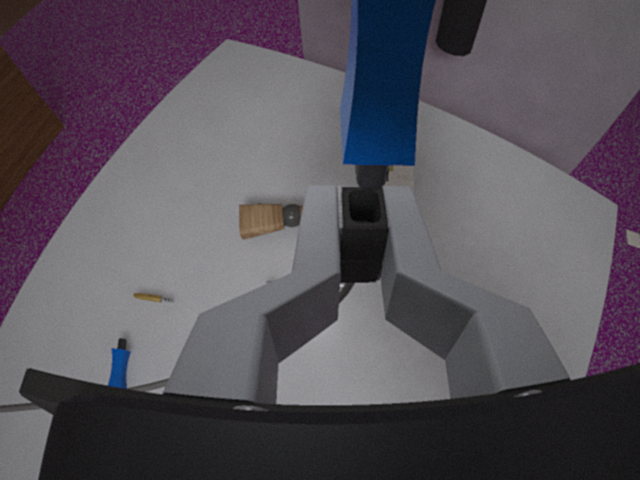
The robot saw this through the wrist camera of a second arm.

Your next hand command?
It's lined up and straight, so push it straight in.
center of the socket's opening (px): (364, 205)
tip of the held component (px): (369, 178)
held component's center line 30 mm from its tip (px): (384, 33)
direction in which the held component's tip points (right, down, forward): [0.00, 0.59, 0.81]
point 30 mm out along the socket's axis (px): (378, 80)
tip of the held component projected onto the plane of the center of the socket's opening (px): (365, 207)
